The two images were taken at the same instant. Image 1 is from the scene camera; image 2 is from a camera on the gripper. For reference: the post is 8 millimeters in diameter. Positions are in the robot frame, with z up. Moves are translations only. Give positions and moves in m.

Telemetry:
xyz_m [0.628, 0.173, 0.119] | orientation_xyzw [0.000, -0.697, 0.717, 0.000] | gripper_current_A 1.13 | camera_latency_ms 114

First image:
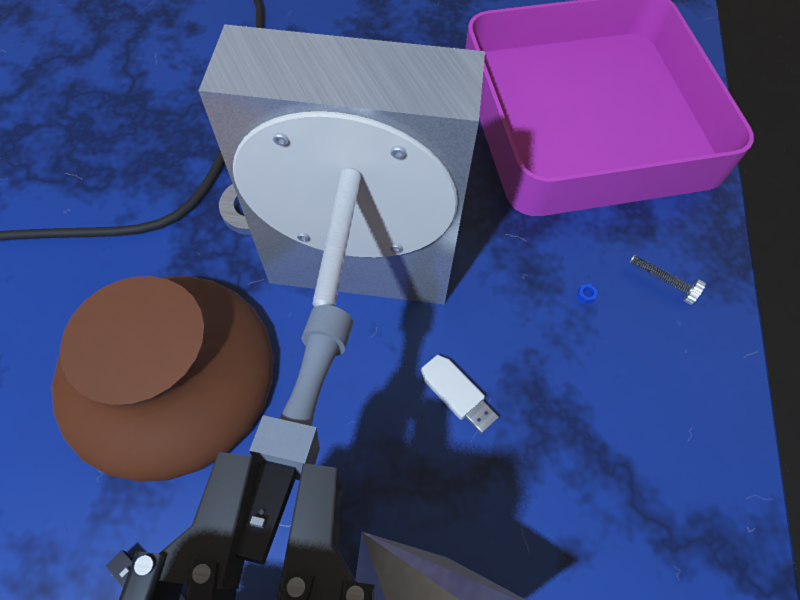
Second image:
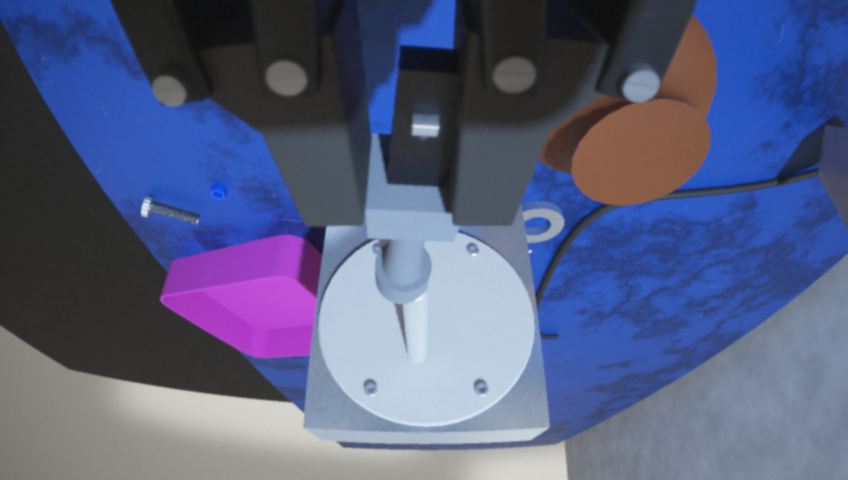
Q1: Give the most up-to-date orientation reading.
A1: [0.000, -0.697, 0.717, 0.000]
